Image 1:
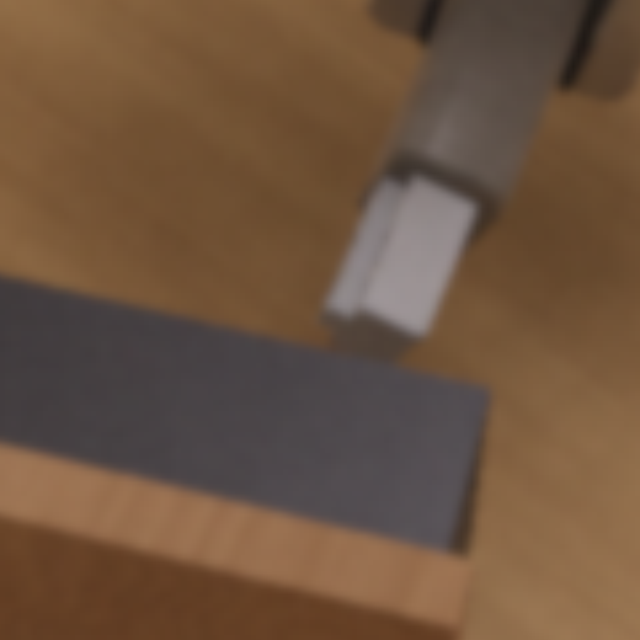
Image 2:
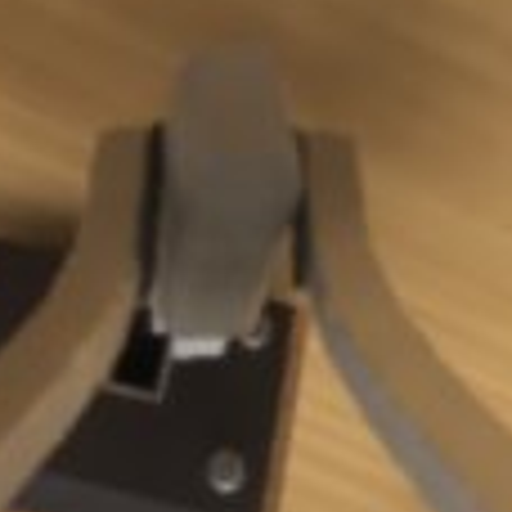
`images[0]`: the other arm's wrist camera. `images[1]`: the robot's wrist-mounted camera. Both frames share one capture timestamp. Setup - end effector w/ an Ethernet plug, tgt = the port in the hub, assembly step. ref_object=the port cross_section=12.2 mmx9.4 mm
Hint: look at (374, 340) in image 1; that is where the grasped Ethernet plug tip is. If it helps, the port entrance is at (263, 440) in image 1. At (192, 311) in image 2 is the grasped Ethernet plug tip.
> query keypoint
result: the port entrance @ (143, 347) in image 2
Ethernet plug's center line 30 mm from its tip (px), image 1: (479, 87)
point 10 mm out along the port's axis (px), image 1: (293, 350)
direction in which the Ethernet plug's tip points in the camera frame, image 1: [-0.35, 0.87, -0.35]
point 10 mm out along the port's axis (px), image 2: (142, 311)
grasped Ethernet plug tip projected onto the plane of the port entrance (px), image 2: (191, 358)
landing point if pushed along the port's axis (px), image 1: (337, 458)
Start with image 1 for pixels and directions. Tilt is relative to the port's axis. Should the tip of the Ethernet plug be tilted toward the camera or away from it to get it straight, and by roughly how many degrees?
Toward the camera, 7.4°
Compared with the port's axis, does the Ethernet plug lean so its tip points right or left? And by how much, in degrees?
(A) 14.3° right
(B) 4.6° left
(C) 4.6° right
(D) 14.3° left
B
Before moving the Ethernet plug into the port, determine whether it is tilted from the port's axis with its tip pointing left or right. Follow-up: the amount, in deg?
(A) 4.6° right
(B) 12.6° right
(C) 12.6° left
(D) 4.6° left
D
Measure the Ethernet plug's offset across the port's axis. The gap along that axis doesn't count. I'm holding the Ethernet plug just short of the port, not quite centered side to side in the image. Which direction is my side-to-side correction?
Leftward.
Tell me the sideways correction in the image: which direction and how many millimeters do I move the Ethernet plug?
Left, 7.0 mm
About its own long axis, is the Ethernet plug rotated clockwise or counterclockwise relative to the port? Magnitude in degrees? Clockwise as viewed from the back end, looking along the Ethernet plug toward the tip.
counterclockwise, 19.3°
